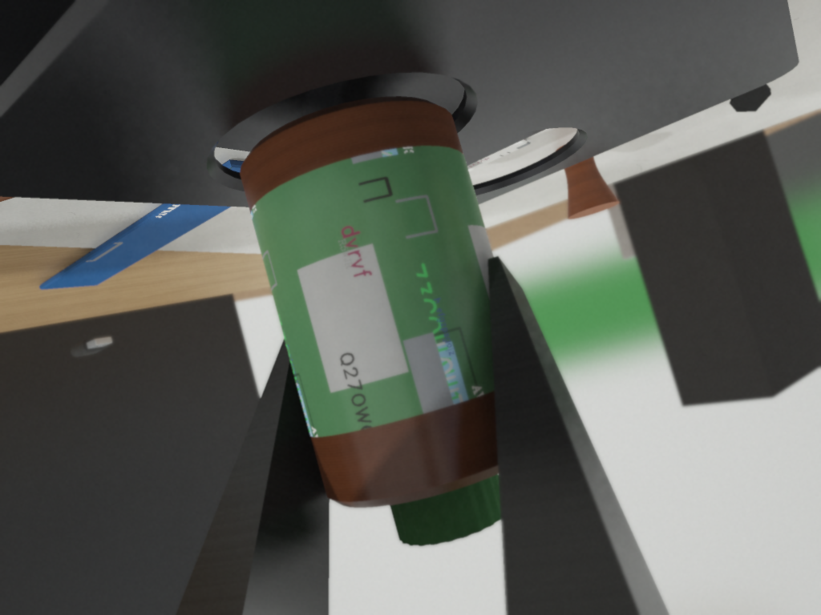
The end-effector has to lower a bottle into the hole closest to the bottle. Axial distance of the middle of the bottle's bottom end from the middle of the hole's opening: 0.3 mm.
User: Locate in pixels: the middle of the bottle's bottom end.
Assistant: (346, 144)
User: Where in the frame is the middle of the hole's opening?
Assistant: (346, 143)
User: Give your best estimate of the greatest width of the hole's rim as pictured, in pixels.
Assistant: 260
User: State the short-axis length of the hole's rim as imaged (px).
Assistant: 93
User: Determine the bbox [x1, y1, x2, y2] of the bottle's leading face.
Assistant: [246, 96, 441, 182]
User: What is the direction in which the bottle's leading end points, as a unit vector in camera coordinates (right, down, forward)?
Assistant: [-0.27, -0.96, 0.06]
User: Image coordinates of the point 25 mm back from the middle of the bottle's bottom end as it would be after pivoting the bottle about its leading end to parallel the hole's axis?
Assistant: (375, 249)
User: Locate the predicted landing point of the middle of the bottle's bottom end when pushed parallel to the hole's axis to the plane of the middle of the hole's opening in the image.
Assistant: (346, 143)
